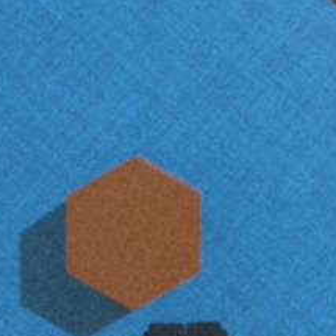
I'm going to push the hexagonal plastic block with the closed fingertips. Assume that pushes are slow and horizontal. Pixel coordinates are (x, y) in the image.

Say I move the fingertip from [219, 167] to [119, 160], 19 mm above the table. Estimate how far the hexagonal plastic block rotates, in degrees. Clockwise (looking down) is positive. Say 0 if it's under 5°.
-21

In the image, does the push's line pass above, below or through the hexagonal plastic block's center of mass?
Above it

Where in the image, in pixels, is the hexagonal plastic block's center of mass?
[136, 229]
